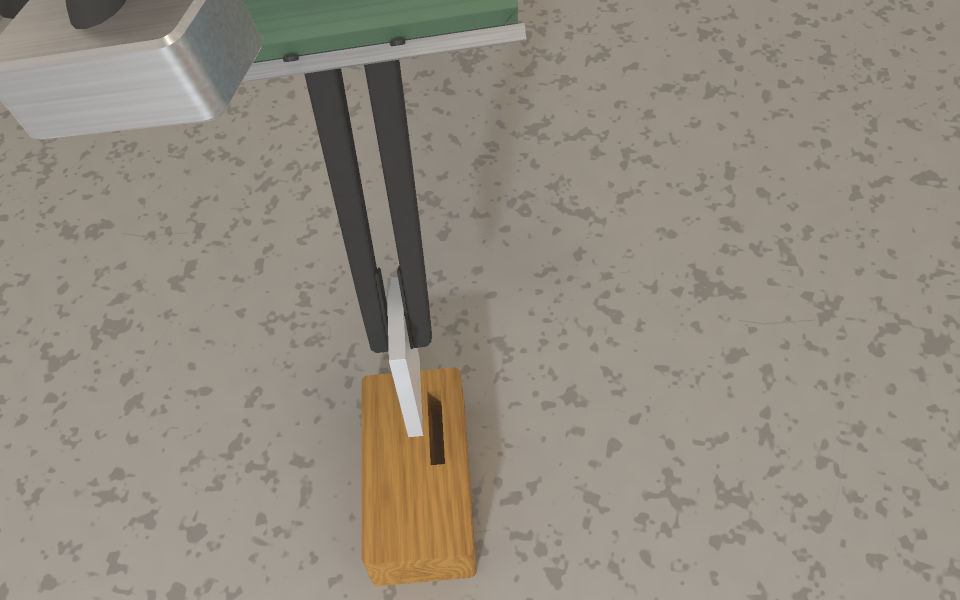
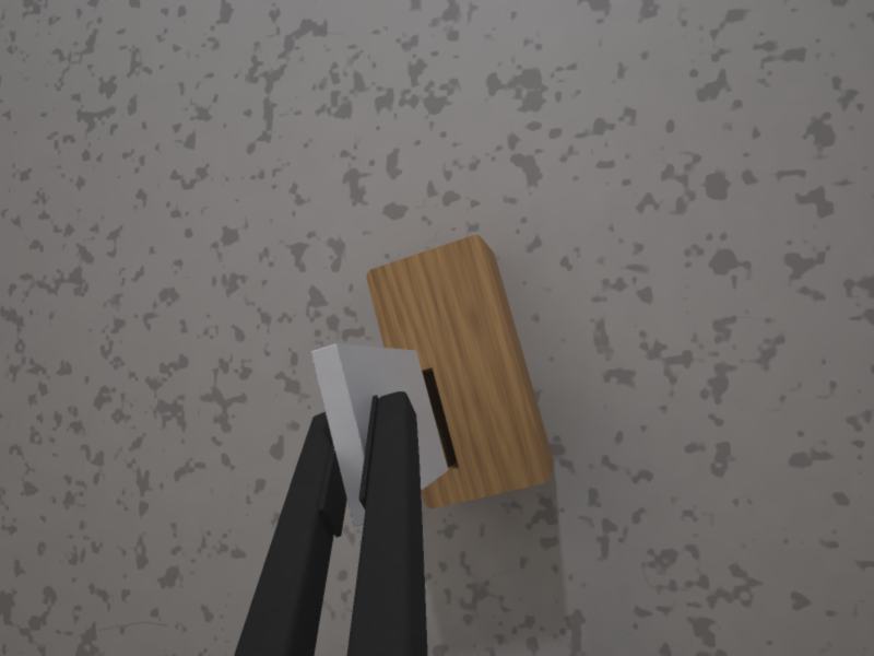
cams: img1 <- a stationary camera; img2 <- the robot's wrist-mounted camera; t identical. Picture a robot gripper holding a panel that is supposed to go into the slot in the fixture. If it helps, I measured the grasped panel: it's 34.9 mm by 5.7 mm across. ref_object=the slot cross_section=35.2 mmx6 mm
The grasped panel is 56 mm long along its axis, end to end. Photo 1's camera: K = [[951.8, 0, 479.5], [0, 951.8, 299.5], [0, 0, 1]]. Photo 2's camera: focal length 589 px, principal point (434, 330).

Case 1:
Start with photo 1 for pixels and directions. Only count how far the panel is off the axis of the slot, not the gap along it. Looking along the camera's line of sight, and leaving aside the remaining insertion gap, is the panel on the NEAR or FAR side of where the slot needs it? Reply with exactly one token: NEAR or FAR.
NEAR

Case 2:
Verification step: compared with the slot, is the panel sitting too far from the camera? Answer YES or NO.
NO

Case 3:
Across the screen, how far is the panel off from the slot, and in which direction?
6.1 mm to the left

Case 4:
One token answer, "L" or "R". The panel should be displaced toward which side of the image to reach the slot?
R

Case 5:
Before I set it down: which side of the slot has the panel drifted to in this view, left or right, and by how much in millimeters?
Left, 6.1 millimeters
